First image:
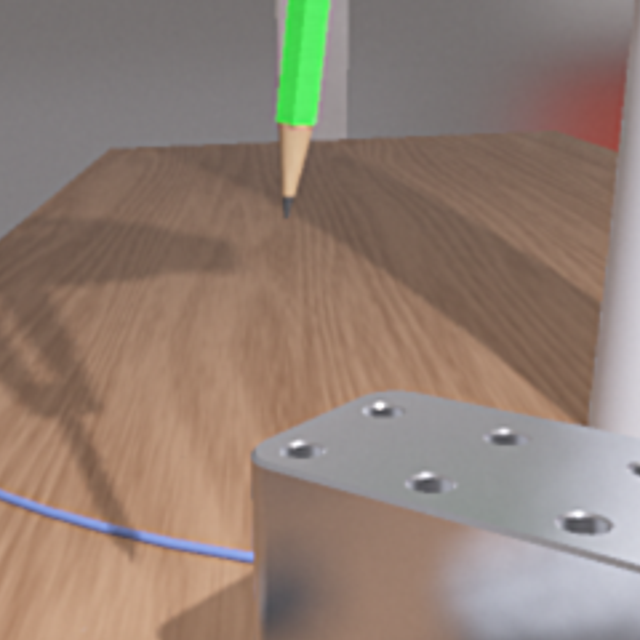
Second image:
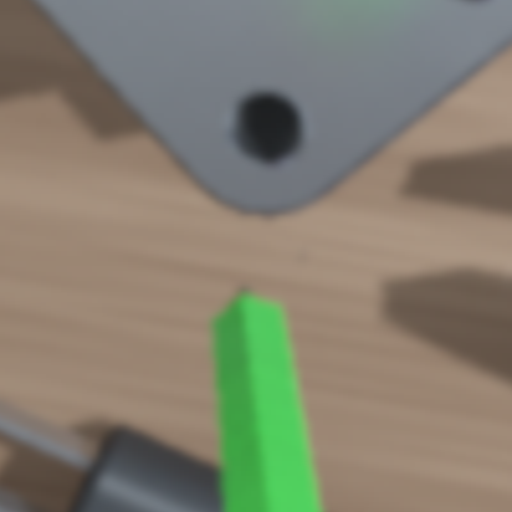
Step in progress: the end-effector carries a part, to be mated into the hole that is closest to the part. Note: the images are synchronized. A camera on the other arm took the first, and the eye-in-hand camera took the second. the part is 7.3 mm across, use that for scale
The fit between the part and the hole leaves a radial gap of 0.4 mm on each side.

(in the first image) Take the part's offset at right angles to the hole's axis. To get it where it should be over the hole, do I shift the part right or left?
right

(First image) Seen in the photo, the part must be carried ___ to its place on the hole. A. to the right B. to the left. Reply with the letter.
A

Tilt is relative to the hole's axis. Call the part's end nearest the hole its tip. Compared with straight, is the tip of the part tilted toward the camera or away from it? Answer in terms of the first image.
The tip is tilted 5° away from the camera.

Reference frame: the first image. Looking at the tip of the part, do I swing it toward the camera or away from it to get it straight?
Toward

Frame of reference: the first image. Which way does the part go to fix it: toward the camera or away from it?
Away from the camera, 1.7 mm.

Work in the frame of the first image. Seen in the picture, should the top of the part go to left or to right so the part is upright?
left
